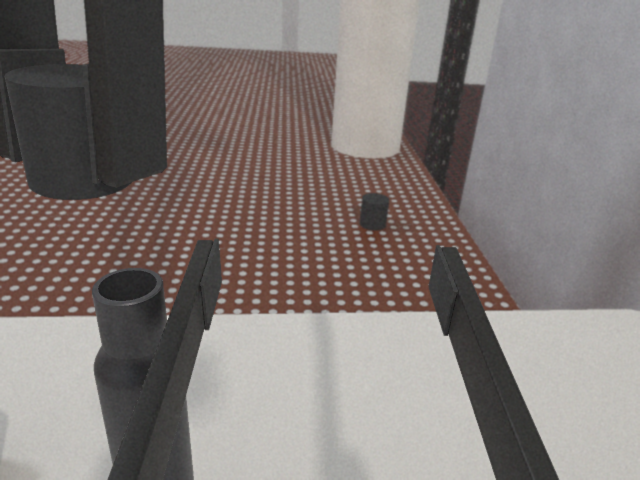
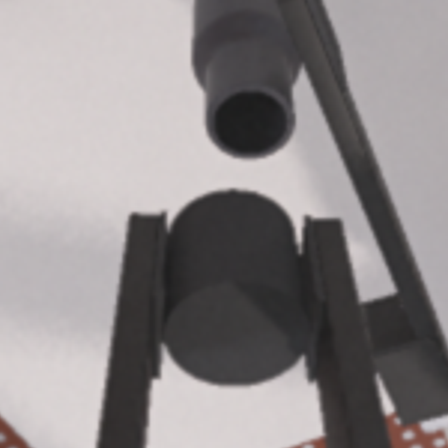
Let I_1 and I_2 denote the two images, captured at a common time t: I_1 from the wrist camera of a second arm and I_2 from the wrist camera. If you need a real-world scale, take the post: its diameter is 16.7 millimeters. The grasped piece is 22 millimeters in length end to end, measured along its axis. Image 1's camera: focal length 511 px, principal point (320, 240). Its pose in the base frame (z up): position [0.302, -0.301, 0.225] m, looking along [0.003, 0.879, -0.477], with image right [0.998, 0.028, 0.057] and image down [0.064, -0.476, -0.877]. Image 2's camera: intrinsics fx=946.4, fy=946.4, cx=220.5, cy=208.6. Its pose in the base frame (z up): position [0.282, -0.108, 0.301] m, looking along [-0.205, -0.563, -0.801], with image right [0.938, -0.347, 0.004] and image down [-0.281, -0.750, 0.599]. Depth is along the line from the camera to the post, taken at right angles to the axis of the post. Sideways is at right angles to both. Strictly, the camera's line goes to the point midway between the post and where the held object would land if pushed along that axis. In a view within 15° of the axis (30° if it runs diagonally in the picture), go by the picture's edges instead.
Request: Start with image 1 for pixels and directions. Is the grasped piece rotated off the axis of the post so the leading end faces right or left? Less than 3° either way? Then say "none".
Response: none
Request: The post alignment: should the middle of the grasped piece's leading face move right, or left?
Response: Right
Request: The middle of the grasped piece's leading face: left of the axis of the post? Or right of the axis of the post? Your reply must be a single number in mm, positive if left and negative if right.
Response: +6
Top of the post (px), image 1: (127, 284)
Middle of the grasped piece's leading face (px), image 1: (83, 180)
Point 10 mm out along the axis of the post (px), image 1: (122, 249)
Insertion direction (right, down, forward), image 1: [-0.06, 0.88, 0.48]
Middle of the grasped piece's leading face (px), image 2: (231, 240)
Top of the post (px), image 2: (250, 123)
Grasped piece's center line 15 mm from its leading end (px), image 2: (235, 303)
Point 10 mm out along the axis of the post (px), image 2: (251, 153)
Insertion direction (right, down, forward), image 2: [0.00, -0.60, 0.80]
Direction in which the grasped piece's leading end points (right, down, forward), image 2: [-0.03, -0.60, 0.80]
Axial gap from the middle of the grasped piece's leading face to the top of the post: 29 mm
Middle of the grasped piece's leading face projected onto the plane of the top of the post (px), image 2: (229, 144)
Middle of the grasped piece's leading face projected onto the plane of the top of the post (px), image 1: (102, 290)
